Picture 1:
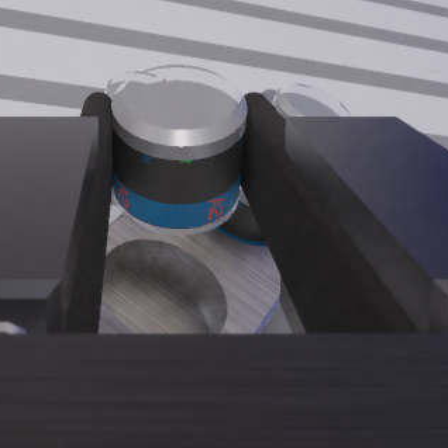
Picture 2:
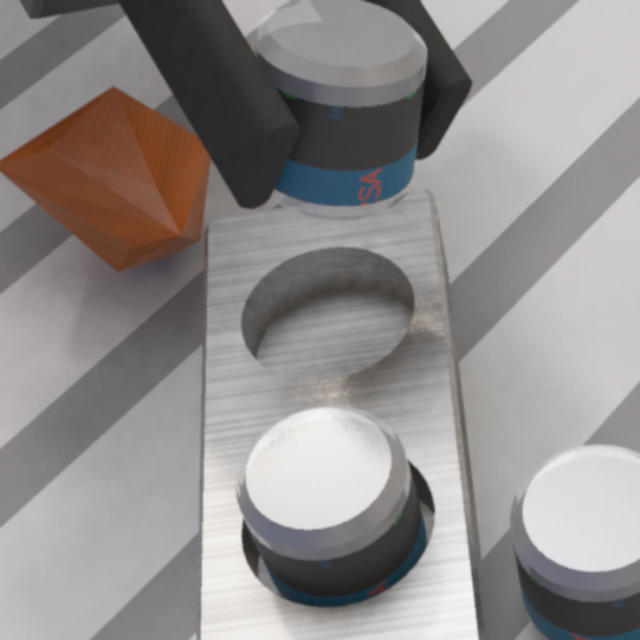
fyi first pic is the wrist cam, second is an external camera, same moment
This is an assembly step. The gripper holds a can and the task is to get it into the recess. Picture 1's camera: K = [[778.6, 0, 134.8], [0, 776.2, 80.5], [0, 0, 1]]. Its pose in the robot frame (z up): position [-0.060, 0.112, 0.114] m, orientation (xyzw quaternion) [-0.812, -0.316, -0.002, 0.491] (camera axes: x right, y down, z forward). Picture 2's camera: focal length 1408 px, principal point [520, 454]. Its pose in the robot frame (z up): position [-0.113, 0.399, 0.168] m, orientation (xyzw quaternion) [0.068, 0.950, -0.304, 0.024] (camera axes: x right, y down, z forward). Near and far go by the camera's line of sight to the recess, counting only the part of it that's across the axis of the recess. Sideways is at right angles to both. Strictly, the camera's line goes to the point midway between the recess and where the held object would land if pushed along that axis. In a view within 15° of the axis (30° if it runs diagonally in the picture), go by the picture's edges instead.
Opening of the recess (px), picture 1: [164, 289]
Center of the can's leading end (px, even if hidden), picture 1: [175, 198]
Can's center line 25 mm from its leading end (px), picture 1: [179, 96]
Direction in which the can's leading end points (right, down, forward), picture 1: [0.00, 0.83, 0.56]
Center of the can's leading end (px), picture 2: [330, 181]
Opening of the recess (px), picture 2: [327, 311]
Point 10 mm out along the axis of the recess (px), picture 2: [315, 271]
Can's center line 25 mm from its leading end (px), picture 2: [341, 32]
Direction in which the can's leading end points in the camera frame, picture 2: [-0.15, 0.73, 0.67]
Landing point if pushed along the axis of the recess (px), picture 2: [360, 291]
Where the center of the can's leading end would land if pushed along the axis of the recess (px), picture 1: [135, 282]

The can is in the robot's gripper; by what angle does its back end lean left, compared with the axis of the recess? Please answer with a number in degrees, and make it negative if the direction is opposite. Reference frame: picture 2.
-16

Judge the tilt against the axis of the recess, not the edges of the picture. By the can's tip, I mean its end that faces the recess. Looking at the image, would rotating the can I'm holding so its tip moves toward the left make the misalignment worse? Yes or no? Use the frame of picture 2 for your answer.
Yes

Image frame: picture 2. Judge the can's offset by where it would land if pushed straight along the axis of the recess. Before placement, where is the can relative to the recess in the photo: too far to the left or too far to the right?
It's too far to the right.

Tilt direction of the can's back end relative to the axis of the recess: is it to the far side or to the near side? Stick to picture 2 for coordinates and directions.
Far side

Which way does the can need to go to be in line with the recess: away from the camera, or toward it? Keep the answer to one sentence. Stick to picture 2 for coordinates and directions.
It needs to go toward the camera.

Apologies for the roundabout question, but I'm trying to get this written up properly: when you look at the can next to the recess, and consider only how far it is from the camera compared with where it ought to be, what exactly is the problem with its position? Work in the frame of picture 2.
It's too far from the camera
